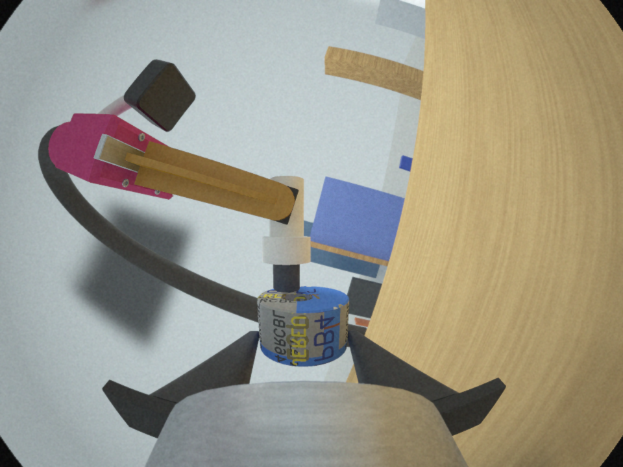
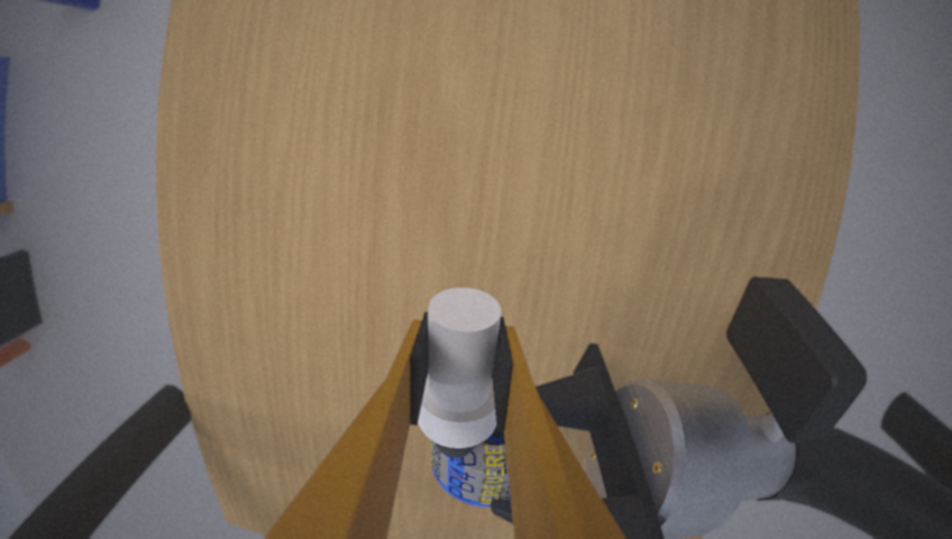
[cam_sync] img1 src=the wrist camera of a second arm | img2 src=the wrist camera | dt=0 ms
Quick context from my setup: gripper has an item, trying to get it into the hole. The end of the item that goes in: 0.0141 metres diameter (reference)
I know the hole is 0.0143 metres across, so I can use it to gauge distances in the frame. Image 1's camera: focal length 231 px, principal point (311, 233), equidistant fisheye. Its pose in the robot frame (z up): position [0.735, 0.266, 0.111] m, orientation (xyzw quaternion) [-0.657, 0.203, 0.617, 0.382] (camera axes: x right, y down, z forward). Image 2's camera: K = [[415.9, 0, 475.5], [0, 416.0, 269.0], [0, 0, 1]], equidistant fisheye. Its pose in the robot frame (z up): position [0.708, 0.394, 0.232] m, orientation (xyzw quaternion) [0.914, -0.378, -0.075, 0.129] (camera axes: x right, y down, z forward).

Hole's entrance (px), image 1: (297, 296)
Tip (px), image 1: (286, 289)
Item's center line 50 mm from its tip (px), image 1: (286, 194)
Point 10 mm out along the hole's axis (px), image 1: (297, 275)
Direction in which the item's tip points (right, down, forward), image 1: [0.00, 1.00, 0.01]
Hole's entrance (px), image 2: (494, 428)
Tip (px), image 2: (455, 441)
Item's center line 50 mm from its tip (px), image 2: (463, 331)
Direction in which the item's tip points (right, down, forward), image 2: [-0.07, 0.85, 0.52]
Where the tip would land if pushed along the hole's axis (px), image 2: (455, 441)
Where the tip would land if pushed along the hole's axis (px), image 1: (286, 289)
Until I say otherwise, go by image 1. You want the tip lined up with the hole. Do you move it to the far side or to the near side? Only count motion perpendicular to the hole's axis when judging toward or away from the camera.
Near side
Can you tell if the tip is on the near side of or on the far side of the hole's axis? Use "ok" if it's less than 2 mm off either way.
Far side
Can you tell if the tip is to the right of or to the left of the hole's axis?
Left
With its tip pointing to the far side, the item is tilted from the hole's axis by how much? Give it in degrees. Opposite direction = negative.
0.0
